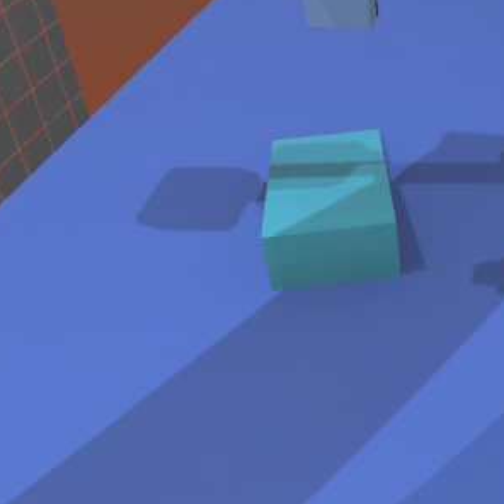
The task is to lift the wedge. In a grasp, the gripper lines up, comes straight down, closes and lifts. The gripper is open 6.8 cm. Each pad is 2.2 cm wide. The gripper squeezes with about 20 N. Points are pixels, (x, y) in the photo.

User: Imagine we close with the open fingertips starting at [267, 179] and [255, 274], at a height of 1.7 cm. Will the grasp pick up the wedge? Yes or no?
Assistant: No
